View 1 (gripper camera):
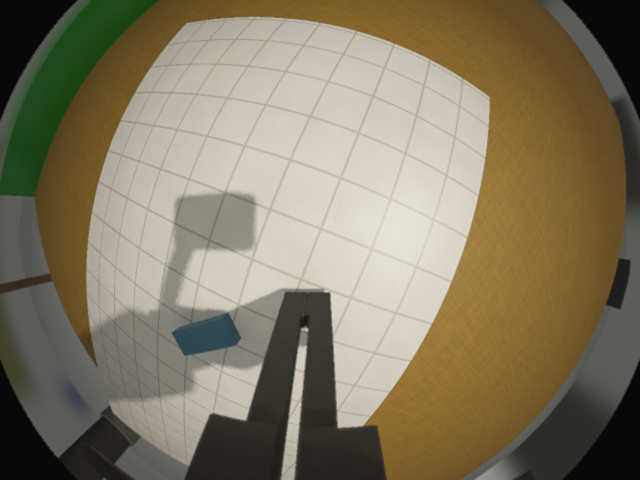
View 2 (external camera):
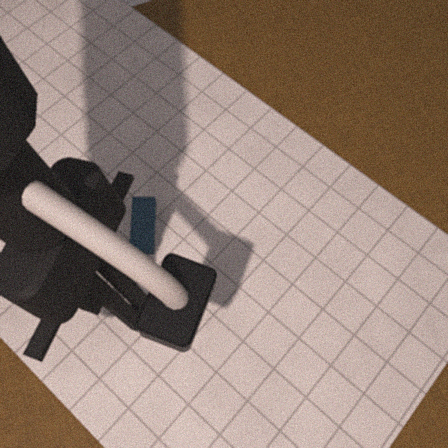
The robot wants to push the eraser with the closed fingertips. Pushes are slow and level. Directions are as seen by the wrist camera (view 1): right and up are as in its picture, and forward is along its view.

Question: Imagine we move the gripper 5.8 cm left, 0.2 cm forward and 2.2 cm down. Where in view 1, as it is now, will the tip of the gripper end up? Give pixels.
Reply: [225, 324]

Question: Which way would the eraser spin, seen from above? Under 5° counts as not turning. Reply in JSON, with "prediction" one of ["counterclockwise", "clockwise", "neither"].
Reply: {"prediction": "neither"}

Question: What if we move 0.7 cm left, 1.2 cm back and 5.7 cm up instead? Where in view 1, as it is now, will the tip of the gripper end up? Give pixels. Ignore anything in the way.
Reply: [292, 201]
